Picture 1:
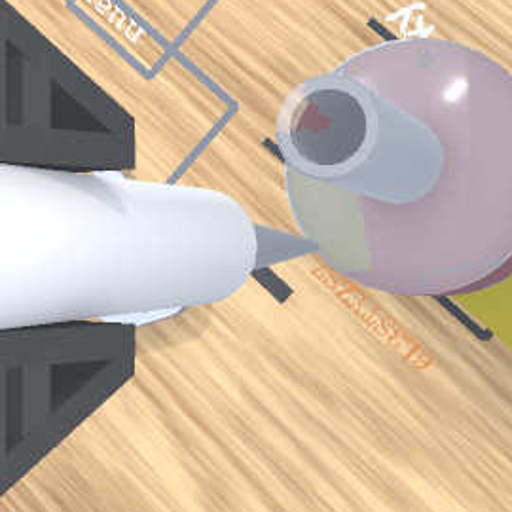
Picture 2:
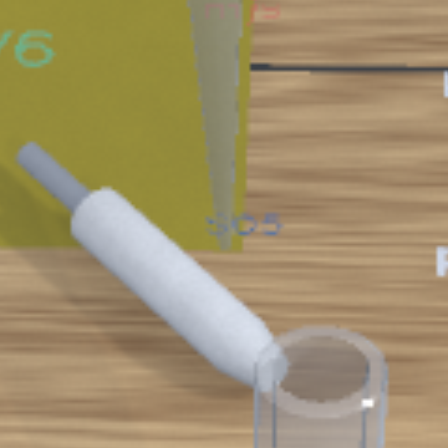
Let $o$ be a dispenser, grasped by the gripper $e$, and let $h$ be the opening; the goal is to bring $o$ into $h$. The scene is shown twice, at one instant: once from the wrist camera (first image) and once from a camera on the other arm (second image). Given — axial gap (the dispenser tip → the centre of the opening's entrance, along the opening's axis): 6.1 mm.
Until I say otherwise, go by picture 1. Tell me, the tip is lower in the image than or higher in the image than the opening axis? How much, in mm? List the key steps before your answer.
Tip at (314, 246), opening at (327, 126)
Gap along the axis ≈ 6.1 mm
Pushed straight in, it lands at (325, 248)
Its miss has a component of 121.1 px toward the bottom of the picture
Scale that way ≈ 8.04 px/mm
Offset = 121.1 / 8.04 = 15.1 mm
Final answer: 15.1 mm lower
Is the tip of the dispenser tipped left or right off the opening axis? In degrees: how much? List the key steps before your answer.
Tip at (314, 246)
50 mm back along its center line: (190, 246)
If it were straight, that would be at (181, 227)
The difference has a component of 9.4 px right
At about 10.67 px/mm, that's 9.4 / 10.67 = 0.9 mm
Its back end leans asin(0.9 / 50) = 1° that way, so its tip points left
Final answer: 1 degree left
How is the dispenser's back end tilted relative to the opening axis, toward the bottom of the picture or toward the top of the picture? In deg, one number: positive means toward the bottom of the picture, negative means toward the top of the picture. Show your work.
Tip at (314, 246)
50 mm back along its center line: (190, 246)
If it were straight, that would be at (181, 227)
The difference has a component of 19.6 px toward the bottom of the picture
At about 11.14 px/mm, that's 19.6 / 11.14 = 1.8 mm
Its back end leans asin(1.8 / 50) = 2° that way, so its tip points toward the top of the picture
Final answer: 2
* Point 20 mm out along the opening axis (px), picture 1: (286, 107)
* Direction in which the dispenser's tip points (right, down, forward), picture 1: [0.42, 0.00, 0.91]
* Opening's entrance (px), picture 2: (321, 368)
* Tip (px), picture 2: (225, 245)
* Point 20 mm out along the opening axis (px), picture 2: (327, 217)
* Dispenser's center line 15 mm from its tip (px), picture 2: (220, 128)
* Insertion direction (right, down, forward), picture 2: [0.03, 0.65, 0.76]
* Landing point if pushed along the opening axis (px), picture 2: (224, 290)
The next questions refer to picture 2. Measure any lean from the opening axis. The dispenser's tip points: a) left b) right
b
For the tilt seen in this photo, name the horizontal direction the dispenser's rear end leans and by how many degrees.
Left, 2°
